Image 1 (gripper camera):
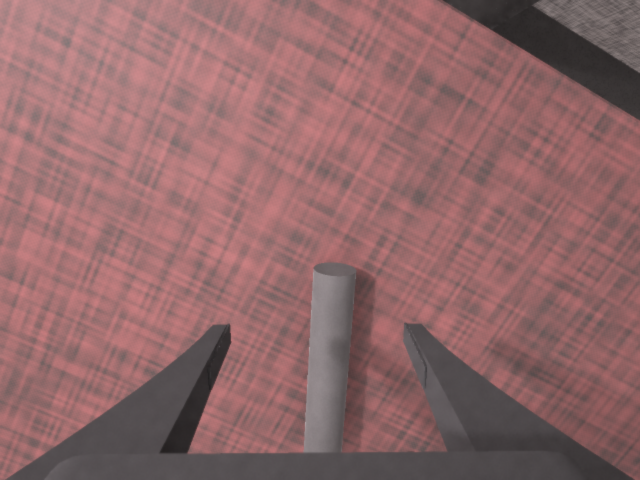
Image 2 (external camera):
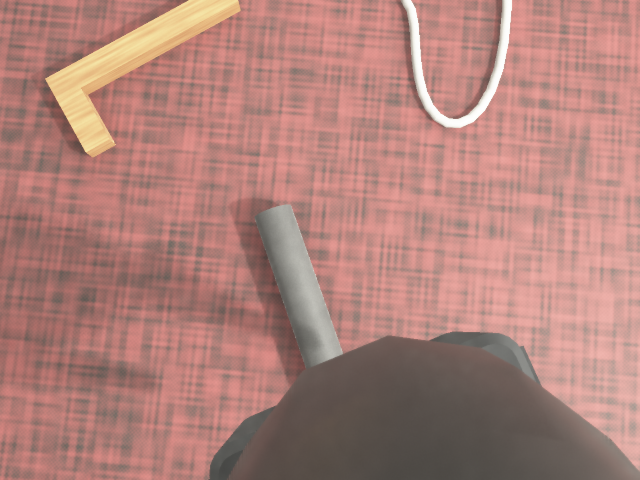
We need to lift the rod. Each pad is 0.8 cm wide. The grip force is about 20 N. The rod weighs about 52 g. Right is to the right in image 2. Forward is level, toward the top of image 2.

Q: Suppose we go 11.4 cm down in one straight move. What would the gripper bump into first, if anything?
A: The table
